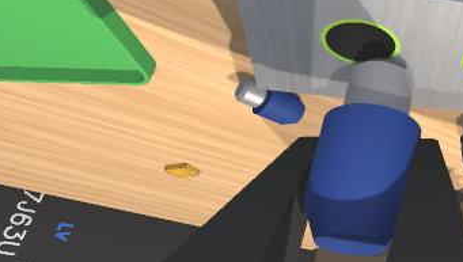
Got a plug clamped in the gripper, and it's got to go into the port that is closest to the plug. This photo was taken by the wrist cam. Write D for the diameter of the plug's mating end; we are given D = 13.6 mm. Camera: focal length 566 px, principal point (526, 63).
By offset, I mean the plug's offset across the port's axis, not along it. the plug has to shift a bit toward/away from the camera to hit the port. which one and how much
toward, 7 mm
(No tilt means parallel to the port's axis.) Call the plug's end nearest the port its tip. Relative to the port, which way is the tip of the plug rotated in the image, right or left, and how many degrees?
Right, 2 degrees
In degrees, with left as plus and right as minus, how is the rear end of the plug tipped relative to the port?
+2°
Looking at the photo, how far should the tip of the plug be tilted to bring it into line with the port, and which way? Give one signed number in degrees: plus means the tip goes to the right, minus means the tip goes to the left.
-2°
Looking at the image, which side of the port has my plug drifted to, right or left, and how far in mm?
Right, 6 mm
